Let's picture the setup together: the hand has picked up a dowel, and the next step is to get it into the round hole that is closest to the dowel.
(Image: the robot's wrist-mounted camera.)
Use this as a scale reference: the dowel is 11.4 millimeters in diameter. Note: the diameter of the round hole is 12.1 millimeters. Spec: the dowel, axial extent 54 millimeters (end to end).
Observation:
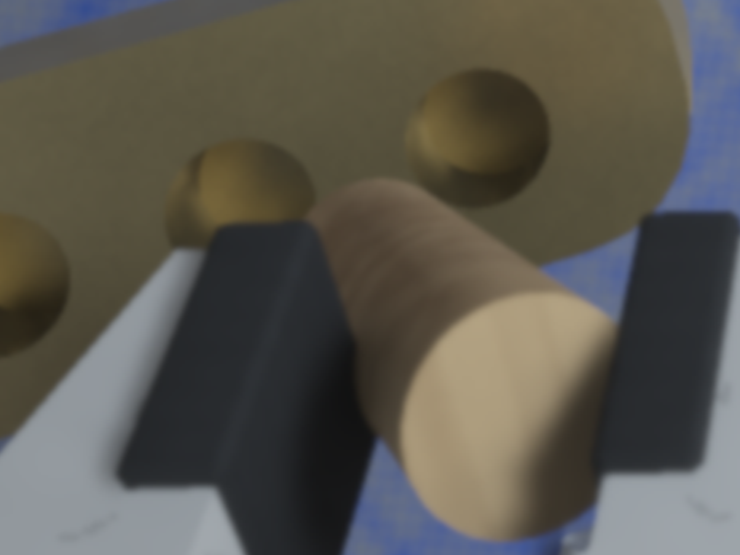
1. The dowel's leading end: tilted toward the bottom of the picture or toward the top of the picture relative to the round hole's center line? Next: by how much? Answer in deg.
6° down
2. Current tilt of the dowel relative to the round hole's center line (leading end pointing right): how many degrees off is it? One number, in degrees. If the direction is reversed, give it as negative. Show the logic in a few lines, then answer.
Leading end at (371, 261)
50 mm back along its center line: (511, 400)
If it were straight, that would be at (209, 552)
The difference has a component of 293.9 px right
At about 22.05 px/mm, that's 293.9 / 22.05 = 13.3 mm
Its back end leans asin(13.3 / 50) = 15° that way, so its leading end points left
=> -15
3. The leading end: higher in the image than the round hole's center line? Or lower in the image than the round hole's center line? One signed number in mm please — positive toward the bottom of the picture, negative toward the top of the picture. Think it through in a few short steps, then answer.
Leading end at (371, 261), round hole at (478, 138)
Gap along the axis ≈ 33.6 mm
Pushed straight in, it lands at (431, 155)
Its miss has a component of 14.7 px toward the bottom of the picture
Scale that way ≈ 11.64 px/mm
Offset = 14.7 / 11.64 = 1.3 mm
=> 1.3
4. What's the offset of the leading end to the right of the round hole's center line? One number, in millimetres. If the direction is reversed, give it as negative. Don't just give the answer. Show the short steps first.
Leading end at (371, 261), round hole at (478, 138)
Gap along the axis ≈ 33.6 mm
Pushed straight in, it lands at (431, 155)
Its miss has a component of 47.2 px left
Scale that way ≈ 12.16 px/mm
Offset = 47.2 / 12.16 = 3.9 mm
=> -3.9
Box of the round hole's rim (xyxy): [405, 69, 550, 208]
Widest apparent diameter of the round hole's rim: 147 px
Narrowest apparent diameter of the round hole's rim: 136 px
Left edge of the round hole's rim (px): (405, 142)
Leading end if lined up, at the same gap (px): (430, 240)
